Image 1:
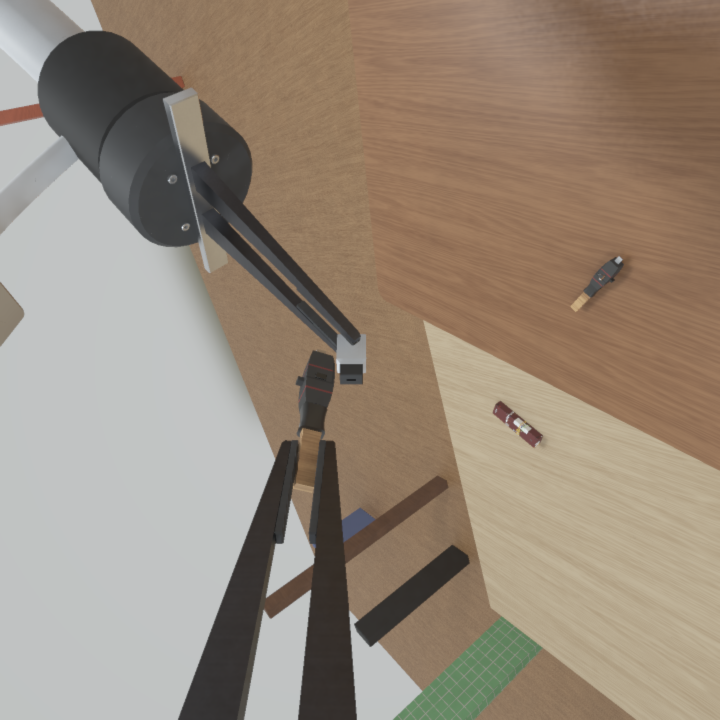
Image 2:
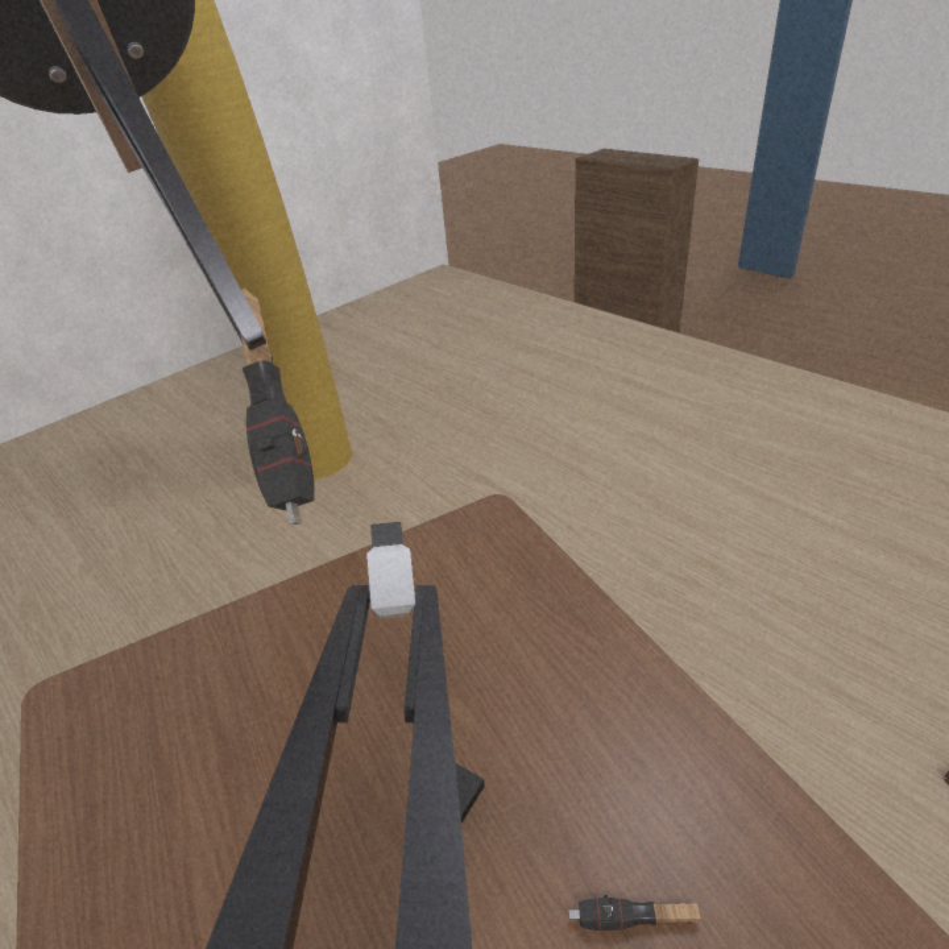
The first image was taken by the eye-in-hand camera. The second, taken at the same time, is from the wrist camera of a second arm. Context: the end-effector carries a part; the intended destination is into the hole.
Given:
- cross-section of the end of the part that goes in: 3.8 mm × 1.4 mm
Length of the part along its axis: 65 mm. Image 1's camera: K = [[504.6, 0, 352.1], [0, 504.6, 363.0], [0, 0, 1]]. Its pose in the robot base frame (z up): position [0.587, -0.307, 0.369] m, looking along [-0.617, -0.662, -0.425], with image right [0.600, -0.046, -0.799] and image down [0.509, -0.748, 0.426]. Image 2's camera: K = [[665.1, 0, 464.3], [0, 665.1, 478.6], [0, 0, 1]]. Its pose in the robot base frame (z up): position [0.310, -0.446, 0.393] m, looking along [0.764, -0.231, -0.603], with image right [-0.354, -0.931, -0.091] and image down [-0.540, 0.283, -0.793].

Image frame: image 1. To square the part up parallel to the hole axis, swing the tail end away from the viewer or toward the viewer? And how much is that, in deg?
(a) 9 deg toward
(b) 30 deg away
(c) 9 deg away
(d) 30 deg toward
c
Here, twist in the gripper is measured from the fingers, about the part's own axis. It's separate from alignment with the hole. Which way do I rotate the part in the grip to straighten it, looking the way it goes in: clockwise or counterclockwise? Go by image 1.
counterclockwise
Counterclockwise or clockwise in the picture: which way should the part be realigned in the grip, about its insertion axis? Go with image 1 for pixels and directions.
counterclockwise
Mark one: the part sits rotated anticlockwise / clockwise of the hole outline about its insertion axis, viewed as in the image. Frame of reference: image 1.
clockwise
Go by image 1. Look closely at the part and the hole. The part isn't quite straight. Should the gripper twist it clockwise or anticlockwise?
anticlockwise
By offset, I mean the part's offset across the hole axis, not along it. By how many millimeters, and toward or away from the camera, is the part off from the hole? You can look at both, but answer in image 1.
21.5 mm toward the camera.
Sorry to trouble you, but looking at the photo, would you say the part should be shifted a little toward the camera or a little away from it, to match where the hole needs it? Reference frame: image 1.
away
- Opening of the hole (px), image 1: (351, 380)
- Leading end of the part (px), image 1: (321, 350)
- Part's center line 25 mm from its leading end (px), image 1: (315, 396)
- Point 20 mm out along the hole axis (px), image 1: (350, 418)
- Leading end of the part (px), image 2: (296, 523)
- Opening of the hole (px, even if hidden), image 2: (385, 526)
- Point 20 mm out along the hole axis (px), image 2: (379, 457)
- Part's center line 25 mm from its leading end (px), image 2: (275, 431)
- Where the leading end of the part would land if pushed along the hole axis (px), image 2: (296, 524)
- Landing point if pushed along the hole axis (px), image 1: (321, 350)
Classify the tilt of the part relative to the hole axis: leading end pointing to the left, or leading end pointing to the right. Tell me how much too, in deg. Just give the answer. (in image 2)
9 deg right
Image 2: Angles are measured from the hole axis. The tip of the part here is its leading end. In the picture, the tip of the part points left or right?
right
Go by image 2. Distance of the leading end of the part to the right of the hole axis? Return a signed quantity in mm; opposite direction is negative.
-22.8
